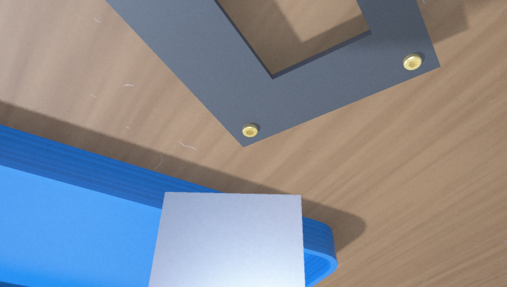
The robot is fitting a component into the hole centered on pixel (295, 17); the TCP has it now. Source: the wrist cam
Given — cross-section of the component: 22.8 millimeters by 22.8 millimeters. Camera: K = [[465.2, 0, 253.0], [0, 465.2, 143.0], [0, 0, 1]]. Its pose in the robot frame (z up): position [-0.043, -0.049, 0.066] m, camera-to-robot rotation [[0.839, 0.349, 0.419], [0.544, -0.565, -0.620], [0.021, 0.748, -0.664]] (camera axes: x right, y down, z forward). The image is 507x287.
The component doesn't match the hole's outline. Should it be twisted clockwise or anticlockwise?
anticlockwise
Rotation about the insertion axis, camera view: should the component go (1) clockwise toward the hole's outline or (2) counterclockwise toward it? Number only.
2
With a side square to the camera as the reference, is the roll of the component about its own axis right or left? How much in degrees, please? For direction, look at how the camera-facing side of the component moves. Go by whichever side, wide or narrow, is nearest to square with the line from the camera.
Left, 3°
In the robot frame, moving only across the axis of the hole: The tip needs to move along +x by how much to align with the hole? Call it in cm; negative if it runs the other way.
0.16
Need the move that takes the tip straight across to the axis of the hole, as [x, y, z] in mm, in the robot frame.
[1.6, 22.3, 0.0]
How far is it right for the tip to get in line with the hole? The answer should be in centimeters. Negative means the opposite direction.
1.46
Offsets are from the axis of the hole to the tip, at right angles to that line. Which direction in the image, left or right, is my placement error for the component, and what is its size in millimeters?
Left, 14.6 mm
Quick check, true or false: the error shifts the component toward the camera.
False
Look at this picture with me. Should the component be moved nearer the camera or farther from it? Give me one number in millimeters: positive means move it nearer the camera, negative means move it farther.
+16.9 mm
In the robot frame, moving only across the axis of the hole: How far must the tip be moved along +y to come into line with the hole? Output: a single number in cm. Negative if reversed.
2.23
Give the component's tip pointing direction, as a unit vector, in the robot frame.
[0.02, 0.06, -1.00]
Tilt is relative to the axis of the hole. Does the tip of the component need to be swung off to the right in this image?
No.
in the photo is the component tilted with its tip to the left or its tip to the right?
right
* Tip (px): [234, 227]
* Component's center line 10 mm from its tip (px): [231, 278]
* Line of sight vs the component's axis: 61°
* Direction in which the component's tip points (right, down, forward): [0.03, -0.77, 0.63]
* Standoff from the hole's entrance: 4.16 cm
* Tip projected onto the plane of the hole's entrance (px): [235, 80]
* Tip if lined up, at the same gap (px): [316, 166]
